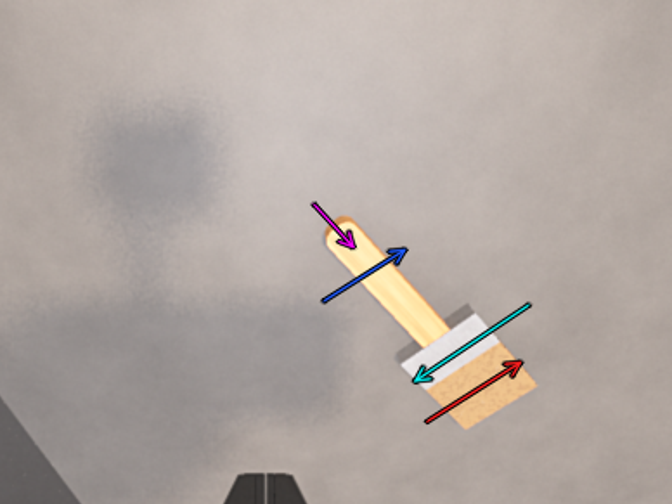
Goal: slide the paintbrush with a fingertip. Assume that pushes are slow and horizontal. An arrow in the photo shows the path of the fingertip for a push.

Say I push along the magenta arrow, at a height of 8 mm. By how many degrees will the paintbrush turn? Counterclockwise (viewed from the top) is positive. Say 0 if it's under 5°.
0
